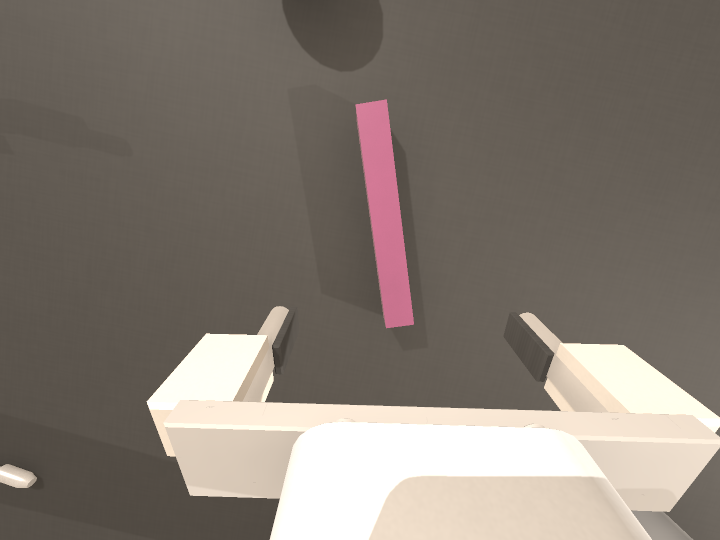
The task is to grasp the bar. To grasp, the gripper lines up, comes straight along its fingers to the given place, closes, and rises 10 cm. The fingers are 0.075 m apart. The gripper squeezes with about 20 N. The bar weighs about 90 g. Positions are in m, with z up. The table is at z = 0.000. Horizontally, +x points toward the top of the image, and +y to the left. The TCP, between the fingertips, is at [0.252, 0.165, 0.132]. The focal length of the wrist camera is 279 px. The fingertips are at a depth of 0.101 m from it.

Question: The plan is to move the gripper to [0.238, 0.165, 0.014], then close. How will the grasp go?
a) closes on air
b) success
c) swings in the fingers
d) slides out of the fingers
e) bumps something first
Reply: b
